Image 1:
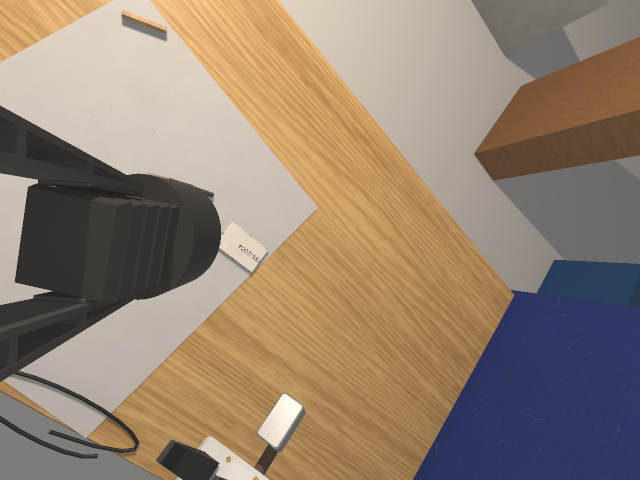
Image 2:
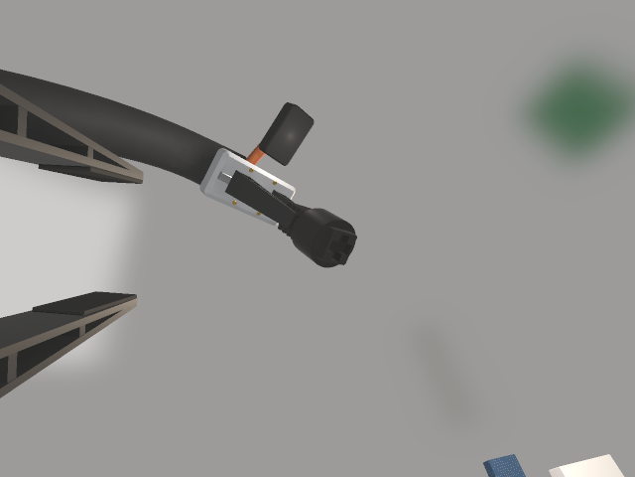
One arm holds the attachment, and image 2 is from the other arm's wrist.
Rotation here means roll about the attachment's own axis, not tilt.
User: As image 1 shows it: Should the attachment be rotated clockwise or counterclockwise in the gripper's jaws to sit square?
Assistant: counterclockwise

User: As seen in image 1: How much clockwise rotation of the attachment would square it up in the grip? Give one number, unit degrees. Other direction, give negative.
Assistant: -8
